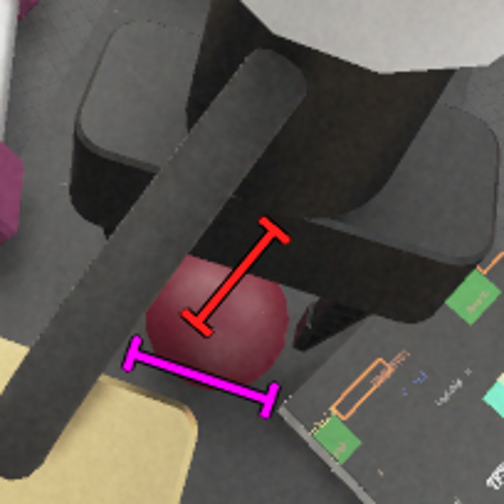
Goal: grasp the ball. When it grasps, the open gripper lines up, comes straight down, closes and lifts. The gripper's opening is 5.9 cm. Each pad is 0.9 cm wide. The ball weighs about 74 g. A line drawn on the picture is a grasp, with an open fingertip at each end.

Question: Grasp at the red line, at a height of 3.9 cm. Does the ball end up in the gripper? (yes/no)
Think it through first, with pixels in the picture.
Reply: Open fingertips: (196, 322) and (274, 230)
Way in: a finger hits the ball at (208, 309).
Answer: no
